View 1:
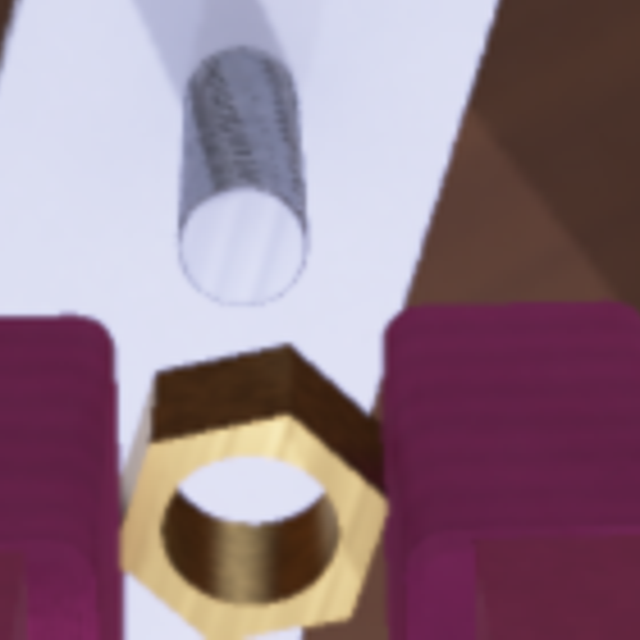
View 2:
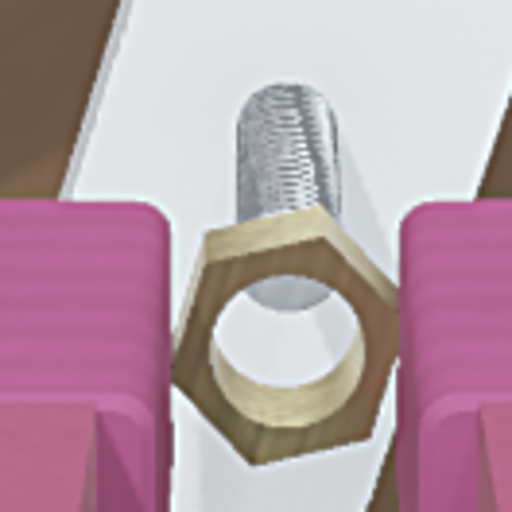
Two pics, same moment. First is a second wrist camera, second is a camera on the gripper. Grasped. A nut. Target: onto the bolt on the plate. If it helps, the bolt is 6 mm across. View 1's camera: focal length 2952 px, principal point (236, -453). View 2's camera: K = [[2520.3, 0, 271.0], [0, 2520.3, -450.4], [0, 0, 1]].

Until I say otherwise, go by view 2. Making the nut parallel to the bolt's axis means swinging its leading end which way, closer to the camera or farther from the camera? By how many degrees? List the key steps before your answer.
If it were straight, the nut would be seen about 27° from end-on
It's seen about 19° from end-on
Its tail end leans 27 - 19 = 8° closer to the camera, so its leading end points farther from the camera
Answer: 8° closer
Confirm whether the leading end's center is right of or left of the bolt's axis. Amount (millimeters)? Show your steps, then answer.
Leading end at (284, 313), bolt at (288, 263)
Gap along the axis ≈ 12.0 mm
Pushed straight on, it lands at (283, 202)
Its miss has a component of 4.0 px left
Scale that way ≈ 19.21 px/mm
Offset = 4.0 / 19.21 = 0.2 mm
Answer: 0.2 mm left
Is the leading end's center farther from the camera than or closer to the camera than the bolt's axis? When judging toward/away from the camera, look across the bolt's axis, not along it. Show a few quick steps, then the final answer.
View 2: leading end at (284, 313), bolt at (288, 263)
View 1: leading end at (252, 450), bolt at (242, 247)
Let g be the gap along the axis, d the offset away from view 2's camera, and s the offset to the right in view 2
s ≈ -0.2 mm
In view 2 it looks 2.3 mm out along the axis: 0.44 g + 0.9 d = 2.3
In view 1 it looks 8.0 mm out along the axis: 0.41 g - 0.91 d + 0.03 s = 8.0
Solving: g = 12.1 mm, d = -3.4 mm
Answer: closer
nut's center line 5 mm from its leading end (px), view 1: (250, 530)
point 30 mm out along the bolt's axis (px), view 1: (244, 614)
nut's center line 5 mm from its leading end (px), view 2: (287, 351)
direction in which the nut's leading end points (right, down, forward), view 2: [-0.02, -0.03, 1.00]
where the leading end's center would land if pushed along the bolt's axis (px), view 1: (250, 319)
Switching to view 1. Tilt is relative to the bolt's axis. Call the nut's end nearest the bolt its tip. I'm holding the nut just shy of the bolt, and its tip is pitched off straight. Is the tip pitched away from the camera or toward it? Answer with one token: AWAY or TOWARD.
TOWARD
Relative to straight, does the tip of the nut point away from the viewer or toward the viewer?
toward
